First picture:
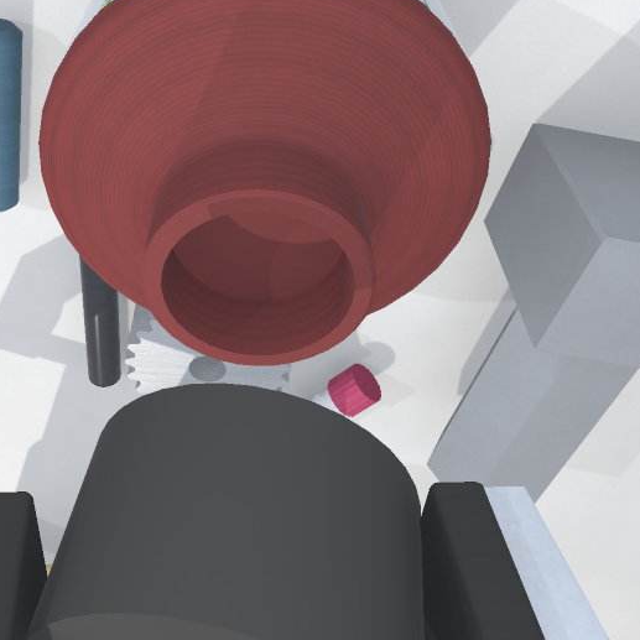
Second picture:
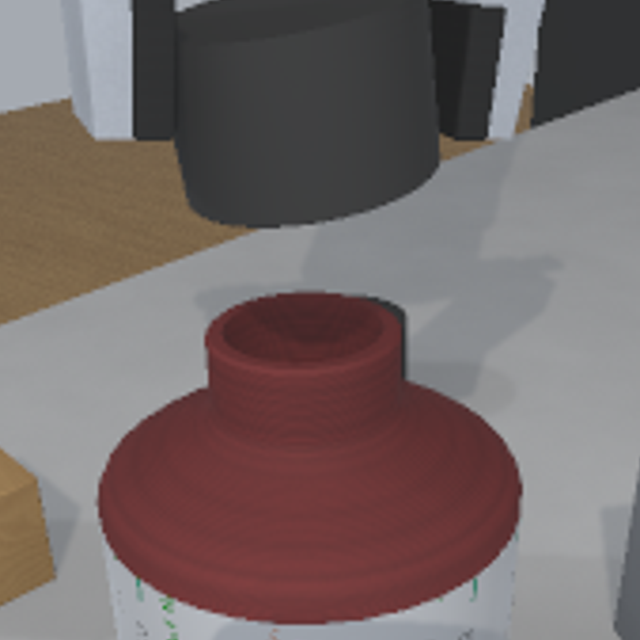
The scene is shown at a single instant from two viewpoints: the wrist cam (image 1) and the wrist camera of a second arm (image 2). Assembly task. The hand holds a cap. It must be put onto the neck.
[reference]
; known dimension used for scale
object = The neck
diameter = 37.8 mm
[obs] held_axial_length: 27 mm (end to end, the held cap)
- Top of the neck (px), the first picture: [256, 288]
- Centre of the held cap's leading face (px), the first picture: [251, 490]
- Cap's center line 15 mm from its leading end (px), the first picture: [232, 603]
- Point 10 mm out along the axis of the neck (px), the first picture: [256, 333]
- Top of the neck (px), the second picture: [302, 327]
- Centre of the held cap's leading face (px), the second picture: [312, 176]
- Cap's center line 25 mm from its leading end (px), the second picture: [288, 20]
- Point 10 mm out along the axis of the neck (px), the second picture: [301, 277]
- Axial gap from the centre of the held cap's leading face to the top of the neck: 30.9 mm
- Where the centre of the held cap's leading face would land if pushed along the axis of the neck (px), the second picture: [316, 343]
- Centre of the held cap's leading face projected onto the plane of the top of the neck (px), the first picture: [253, 324]
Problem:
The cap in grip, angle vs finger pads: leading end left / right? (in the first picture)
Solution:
Right
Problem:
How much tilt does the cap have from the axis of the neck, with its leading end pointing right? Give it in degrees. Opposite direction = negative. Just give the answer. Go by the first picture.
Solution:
8
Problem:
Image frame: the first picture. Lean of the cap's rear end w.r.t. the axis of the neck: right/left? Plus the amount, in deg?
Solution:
Left, 8°
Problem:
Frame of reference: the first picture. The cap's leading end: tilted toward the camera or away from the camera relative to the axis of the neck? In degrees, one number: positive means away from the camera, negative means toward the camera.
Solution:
-1
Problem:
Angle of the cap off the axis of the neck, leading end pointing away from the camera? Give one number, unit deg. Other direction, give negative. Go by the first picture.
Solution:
-1
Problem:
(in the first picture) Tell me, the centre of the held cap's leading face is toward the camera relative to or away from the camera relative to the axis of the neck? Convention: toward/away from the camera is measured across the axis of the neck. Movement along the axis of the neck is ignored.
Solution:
Away
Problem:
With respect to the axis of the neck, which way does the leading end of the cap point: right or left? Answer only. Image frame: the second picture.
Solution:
Right
